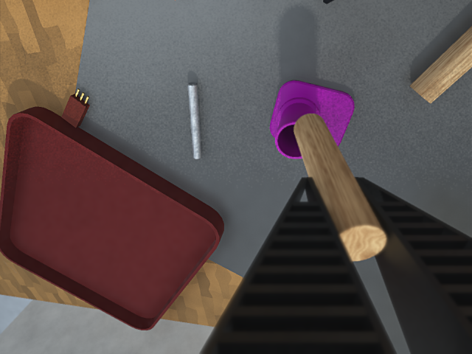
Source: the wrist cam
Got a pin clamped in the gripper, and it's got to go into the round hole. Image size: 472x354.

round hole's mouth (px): [295, 141]
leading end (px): [309, 127]
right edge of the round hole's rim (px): [313, 142]
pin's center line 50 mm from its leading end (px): [343, 206]
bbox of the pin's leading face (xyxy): [293, 113, 325, 141]
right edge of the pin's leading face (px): [324, 127]
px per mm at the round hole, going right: 2.2
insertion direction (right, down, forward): [0.22, -0.51, 0.83]
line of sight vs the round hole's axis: 24 degrees
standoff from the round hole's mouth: 9.6 mm
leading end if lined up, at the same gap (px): [293, 149]
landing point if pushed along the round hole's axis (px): [309, 120]

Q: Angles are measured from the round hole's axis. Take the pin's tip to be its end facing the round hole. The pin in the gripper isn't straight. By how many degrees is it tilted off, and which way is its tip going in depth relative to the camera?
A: 5°, tip toward the camera

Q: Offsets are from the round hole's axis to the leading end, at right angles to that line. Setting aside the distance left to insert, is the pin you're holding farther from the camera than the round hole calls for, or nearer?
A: Nearer

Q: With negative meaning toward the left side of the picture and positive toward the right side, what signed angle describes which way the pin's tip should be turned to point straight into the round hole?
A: +13°

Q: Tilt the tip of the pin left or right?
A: Right
